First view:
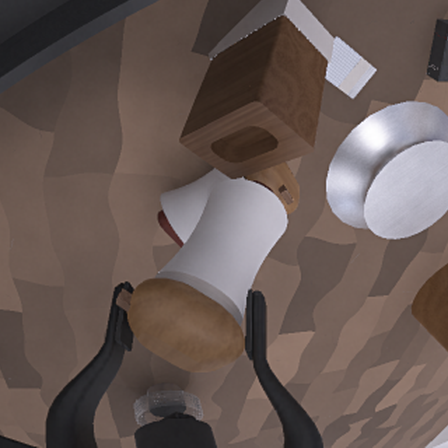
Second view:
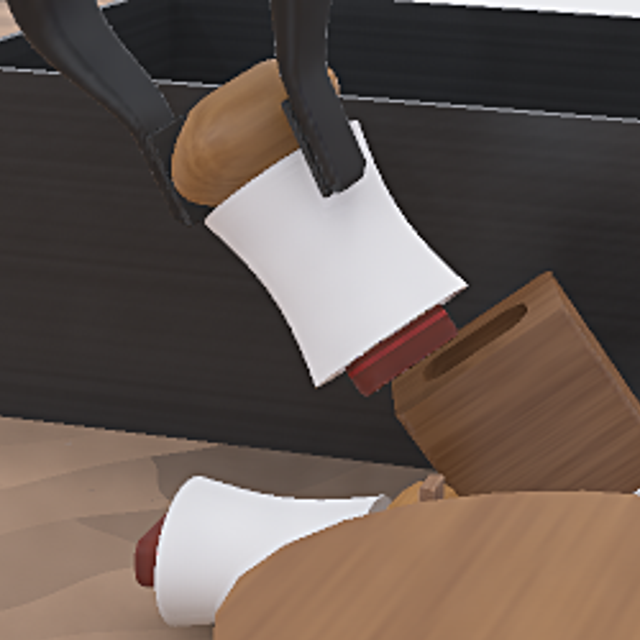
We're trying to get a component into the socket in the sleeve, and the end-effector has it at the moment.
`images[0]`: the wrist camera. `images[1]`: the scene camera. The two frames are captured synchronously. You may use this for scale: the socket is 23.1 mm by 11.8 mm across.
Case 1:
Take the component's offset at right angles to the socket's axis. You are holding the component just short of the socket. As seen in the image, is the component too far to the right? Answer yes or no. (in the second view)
No

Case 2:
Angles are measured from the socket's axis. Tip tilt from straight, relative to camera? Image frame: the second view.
17° toward the camera.

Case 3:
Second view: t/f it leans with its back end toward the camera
false

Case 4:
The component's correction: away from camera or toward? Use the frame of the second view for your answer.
Away from the camera.
